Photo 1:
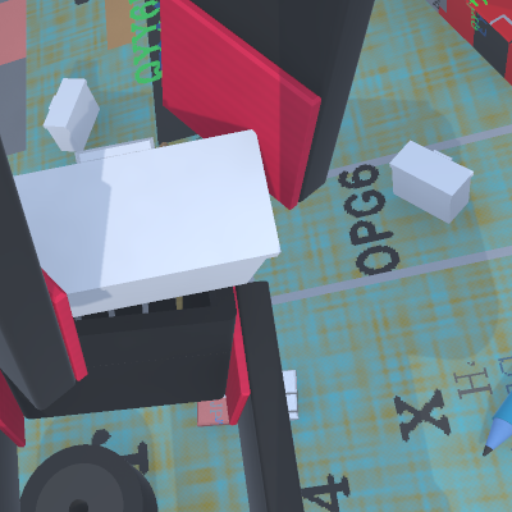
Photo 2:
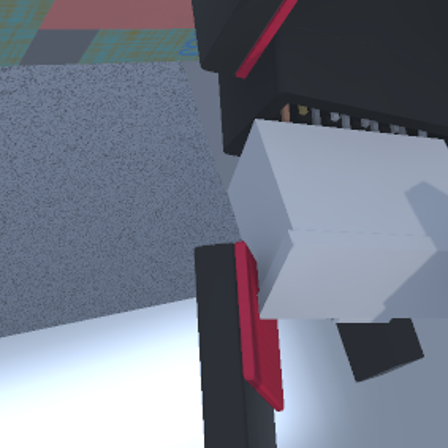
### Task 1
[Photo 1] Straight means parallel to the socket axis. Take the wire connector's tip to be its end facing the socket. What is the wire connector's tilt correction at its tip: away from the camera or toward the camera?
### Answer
The tip needs 22° toward the camera.

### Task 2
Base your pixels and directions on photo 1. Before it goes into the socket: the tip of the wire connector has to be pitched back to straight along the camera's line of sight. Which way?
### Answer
Toward the lens

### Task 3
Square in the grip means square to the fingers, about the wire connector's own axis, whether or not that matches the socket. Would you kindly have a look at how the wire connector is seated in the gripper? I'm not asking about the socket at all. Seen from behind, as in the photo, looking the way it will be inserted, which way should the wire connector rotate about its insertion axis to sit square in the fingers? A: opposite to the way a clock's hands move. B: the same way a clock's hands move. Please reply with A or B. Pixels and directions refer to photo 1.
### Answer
A

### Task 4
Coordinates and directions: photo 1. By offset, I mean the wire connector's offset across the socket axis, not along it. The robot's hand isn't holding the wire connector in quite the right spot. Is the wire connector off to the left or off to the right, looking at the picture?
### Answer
It's off to the right.

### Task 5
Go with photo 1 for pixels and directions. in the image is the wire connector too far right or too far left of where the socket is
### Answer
too far right

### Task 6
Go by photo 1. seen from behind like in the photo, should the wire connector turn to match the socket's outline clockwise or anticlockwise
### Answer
clockwise

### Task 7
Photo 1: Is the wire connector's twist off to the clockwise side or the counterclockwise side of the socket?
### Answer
counterclockwise

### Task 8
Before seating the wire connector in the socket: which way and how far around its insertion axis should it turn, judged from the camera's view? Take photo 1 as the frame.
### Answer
clockwise 5°
